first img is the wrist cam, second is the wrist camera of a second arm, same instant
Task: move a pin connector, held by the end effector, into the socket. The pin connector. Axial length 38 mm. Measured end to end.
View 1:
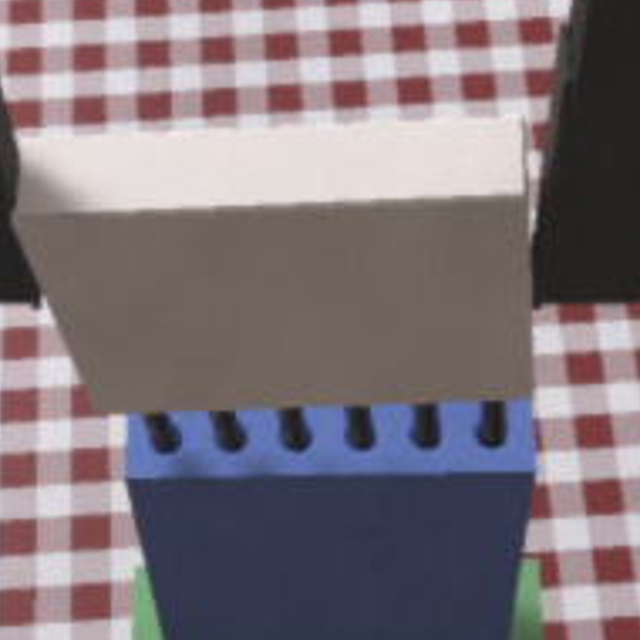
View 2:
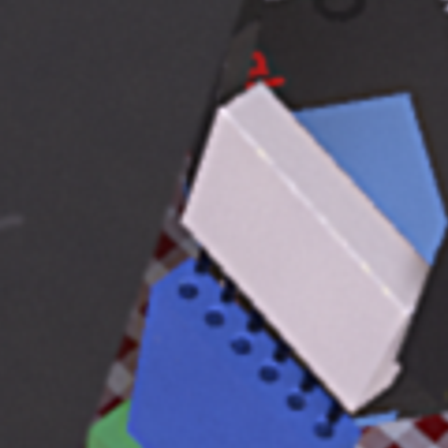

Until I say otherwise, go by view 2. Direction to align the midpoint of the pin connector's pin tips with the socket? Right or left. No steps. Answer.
Left
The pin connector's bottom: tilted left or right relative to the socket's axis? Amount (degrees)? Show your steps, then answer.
Bottom at [266, 342]
30 mm back along its center line: [317, 230]
If it were straight, that would be at [301, 216]
The difference has a component of 18.5 px right
At about 8.9 px/mm, that's 18.5 / 8.9 = 2.1 mm
Its upper end leans asin(2.1 / 30) = 4° that way, so its bottom points left
So: Left, 4°
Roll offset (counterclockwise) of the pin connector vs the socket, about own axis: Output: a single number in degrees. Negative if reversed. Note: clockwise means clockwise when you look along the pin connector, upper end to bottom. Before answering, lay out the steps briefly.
Across its bottom, its midline runs from [198, 264] to [337, 421]
Matched to the socket, that would run from [196, 265] to [338, 420]
So it's rolled about 1° clockwise
So: -1
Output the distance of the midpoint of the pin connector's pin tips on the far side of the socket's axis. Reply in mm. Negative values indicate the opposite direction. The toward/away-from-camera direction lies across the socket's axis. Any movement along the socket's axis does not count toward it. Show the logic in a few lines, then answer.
View 2: bottom at [266, 342], socket at [255, 357]
View 1: bottom at [329, 437], socket at [330, 436]
Let g be the gap along the axis, d the offset away from view 2's camera, and s the offset to the right in view 2
s ≈ 0.8 mm
In view 2 it looks 2.2 mm out along the axis: 0.48 g + 0.88 d = 2.2
In view 1 it looks -0.1 mm out along the axis: 0.44 g - 0.75 d - 0.49 s = -0.1
Solving: g = 2.6 mm, d = 1.1 mm
So: 1.1
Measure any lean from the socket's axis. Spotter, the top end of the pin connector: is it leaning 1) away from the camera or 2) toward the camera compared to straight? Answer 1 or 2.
2
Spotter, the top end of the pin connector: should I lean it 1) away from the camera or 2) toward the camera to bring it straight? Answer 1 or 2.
1
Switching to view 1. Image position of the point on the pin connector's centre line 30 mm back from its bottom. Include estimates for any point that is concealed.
[284, 236]
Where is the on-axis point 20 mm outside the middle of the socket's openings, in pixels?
[325, 310]
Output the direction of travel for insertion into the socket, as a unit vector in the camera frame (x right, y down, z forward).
[0.00, 0.52, 0.85]
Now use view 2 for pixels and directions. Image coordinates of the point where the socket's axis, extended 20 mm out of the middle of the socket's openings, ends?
[277, 278]
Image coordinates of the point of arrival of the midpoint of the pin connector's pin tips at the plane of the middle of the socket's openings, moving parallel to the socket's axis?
[264, 351]
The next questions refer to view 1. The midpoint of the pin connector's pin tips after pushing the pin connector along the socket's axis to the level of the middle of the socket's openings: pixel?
[330, 452]
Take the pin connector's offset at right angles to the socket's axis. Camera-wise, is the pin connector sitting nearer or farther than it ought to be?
nearer
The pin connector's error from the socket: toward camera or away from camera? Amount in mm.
Toward camera, 1.4 mm.
